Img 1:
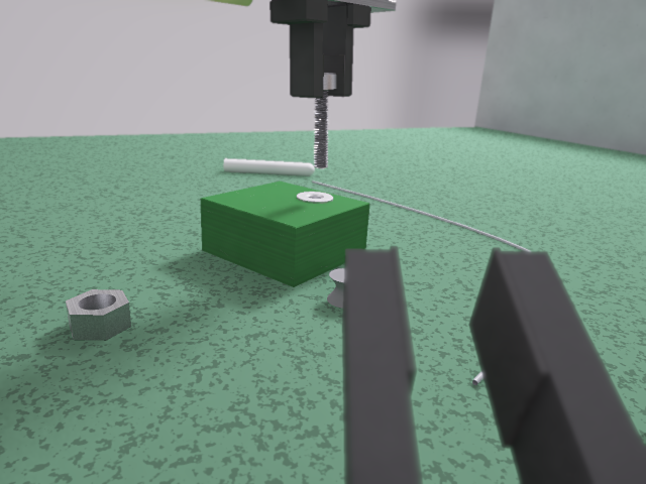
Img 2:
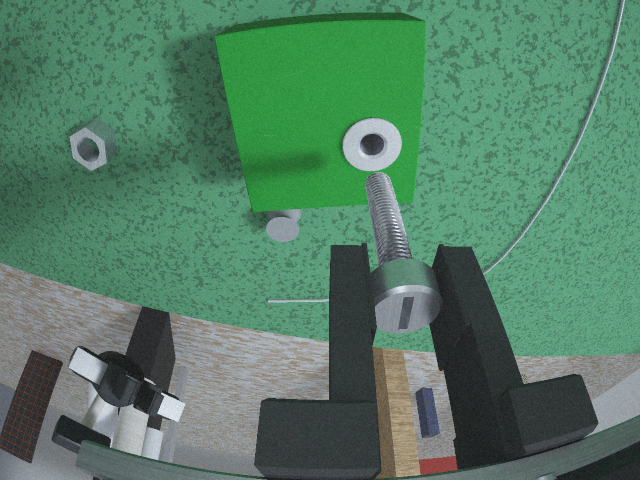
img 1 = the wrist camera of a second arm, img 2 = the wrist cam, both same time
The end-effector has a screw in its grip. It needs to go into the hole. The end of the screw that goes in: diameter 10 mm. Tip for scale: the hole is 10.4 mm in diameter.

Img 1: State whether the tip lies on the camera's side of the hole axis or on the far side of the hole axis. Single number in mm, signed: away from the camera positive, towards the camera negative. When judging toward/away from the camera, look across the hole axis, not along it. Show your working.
Img 1: tip at (320, 167), hole at (314, 196)
Img 2: tip at (377, 182), hole at (372, 146)
Let g be the gap along the axis, d the offset away from img 1's camera, and s the offset to the right in img 1
s ≈ 3.1 mm
In img 1 it looks 19.5 mm out along the axis: 0.97 g + 0.25 d = 19.5
In img 2 it looks -1.9 mm across the axis (right is positive): 0.92 d + 0.38 s = -1.9
Solving: g = 21.0 mm, d = -3.3 mm
Answer: -3.3

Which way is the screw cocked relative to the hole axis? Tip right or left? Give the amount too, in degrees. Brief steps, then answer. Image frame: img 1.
Tip at (320, 167)
30 mm back along its center line: (321, 121)
If it were straight, that would be at (323, 122)
The difference has a component of 2.0 px left
At about 1.53 px/mm, that's 2.0 / 1.53 = 1.3 mm
Its rear end leans asin(1.3 / 30) = 2° that way, so its tip points right
Answer: right, 2°
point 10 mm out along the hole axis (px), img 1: (315, 182)
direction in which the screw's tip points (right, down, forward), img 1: [-0.01, 0.94, 0.34]
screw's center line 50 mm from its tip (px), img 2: (399, 282)
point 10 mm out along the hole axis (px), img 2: (375, 157)
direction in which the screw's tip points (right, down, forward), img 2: [0.02, -0.65, 0.76]
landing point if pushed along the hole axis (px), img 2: (370, 155)
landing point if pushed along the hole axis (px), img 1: (319, 197)

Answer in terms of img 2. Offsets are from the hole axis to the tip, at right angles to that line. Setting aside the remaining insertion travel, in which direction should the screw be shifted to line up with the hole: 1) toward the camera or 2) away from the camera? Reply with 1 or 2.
1

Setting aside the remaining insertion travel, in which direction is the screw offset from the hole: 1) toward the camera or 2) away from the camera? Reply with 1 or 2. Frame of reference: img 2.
2

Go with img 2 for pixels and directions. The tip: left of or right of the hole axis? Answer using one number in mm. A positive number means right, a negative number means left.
-1.9

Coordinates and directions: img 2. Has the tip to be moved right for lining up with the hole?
yes
